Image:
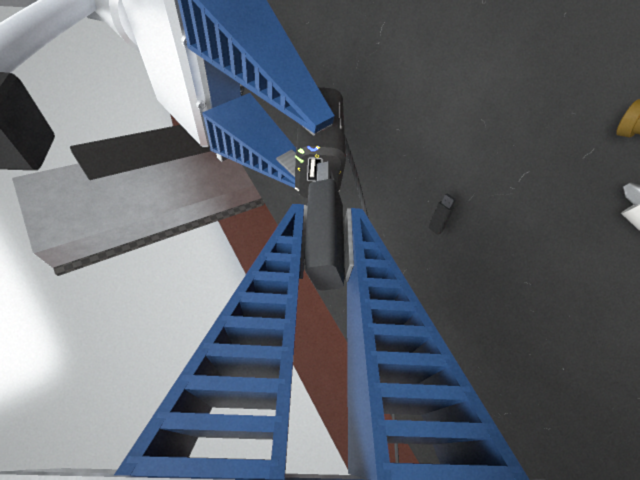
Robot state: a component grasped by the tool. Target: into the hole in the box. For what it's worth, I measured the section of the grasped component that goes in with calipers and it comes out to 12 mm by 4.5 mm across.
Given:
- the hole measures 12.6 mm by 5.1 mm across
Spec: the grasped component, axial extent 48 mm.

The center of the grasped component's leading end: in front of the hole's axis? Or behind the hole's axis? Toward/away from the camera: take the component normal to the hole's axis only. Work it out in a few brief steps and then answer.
Tip at (326, 173), hole at (314, 170)
Gap along the axis ≈ 6.3 mm
Pushed straight in, it lands at (326, 162)
Its miss has a component of 7.4 px toward the viewer
Scale that way ≈ 1.8 px/mm
Offset = 7.4 / 1.8 = 4.1 mm
So: in front
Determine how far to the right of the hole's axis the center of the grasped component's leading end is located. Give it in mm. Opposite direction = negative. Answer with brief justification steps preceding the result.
Tip at (326, 173), hole at (314, 170)
Gap along the axis ≈ 6.3 mm
Pushed straight in, it lands at (326, 162)
Its miss has a component of 12.2 px to the right
Scale that way ≈ 2.39 px/mm
Offset = 12.2 / 2.39 = 5.1 mm
So: 5.1
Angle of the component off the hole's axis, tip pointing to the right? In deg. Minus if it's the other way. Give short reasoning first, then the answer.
Tip at (326, 173)
30 mm back along its center line: (326, 233)
If it were straight, that would be at (326, 235)
The difference has a component of 1.0 px to the left
At about 2.9 px/mm, that's 1.0 / 2.9 = 0.3 mm
Its rear end leans asin(0.3 / 30) = 1° that way, so its tip points to the right
So: 1
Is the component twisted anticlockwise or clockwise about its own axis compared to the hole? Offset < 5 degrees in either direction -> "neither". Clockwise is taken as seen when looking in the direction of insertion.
anticlockwise
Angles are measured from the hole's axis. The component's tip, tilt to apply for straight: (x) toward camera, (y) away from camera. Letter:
x
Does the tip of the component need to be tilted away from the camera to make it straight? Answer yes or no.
no
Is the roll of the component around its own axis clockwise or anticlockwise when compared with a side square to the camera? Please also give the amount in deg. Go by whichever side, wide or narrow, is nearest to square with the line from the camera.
15 degrees anticlockwise
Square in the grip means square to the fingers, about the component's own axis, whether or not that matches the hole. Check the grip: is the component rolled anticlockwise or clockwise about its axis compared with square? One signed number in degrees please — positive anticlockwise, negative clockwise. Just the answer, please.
20
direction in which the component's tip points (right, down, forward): [0.02, -0.81, 0.58]
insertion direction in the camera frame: [0.01, -0.84, 0.55]
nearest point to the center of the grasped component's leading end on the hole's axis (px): (314, 180)
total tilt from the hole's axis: 3 degrees
